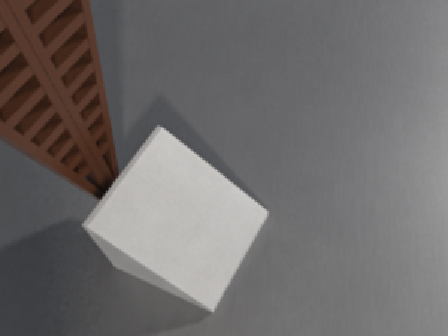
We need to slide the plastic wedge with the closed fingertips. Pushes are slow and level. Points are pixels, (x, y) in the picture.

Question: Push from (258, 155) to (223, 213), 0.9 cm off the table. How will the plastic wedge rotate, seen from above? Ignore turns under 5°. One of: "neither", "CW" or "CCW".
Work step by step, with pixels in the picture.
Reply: In the picture, it goes mostly down.
The center of mass is at (174, 219). Projected to the push's height, it's at (175, 223).
The push's line passes right of the center of mass.
Pushing down, right of the center of mass, turns it clockwise.
Answer: CW
